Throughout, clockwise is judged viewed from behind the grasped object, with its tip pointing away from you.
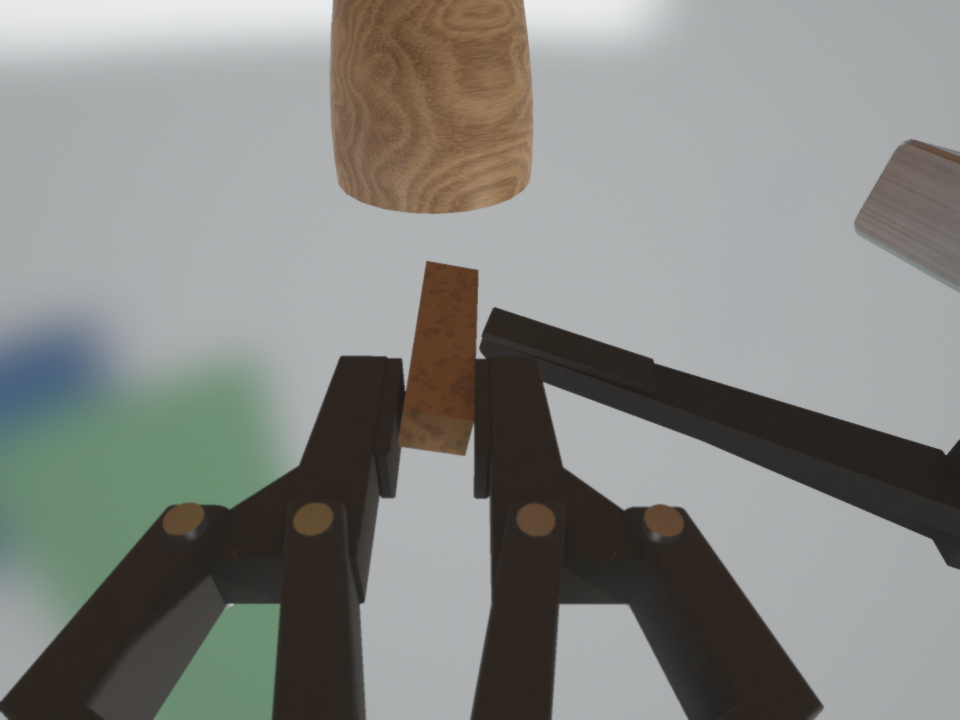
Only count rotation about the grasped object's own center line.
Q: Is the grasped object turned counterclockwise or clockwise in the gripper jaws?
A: Clockwise
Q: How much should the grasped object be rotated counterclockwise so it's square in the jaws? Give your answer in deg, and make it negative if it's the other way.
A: 10
